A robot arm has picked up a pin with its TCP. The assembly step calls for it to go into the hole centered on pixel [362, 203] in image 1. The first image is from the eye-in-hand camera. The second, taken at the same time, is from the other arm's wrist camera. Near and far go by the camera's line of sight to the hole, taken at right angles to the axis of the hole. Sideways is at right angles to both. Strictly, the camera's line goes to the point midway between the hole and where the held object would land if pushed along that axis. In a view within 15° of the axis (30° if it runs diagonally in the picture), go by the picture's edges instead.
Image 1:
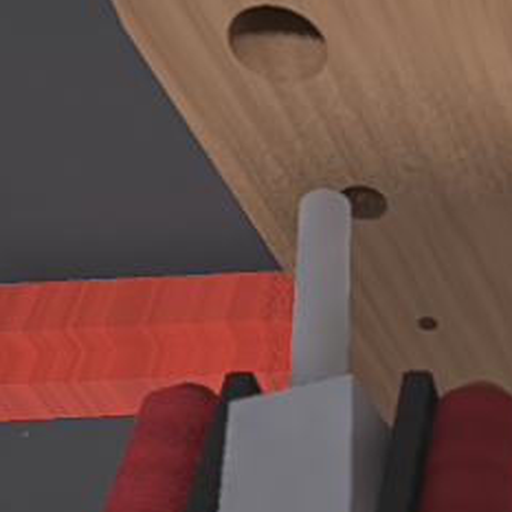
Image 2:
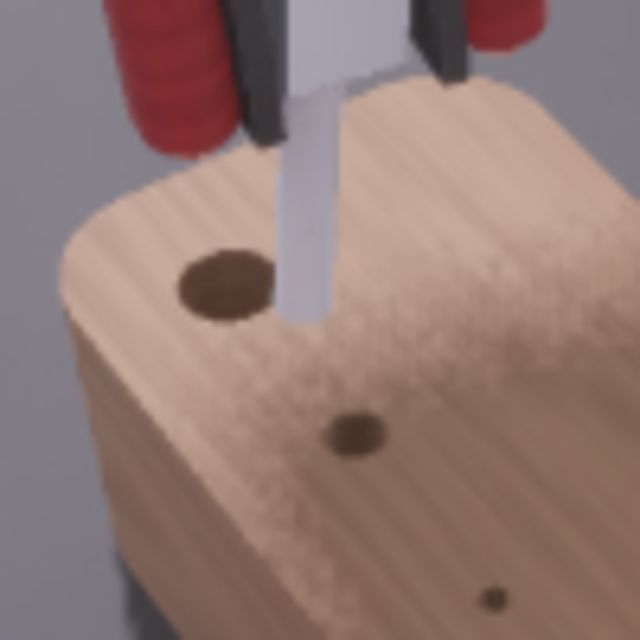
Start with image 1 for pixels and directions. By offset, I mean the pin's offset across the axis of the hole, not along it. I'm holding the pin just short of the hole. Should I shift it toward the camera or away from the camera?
I should shift it away from the camera.
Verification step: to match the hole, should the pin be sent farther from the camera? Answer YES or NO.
YES
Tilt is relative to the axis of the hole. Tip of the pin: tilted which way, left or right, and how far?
7.1° to the left
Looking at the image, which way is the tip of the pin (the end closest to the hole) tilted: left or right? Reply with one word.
left
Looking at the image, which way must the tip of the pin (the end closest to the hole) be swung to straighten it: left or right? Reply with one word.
right
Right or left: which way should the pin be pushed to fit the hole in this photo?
It should be pushed to the right.
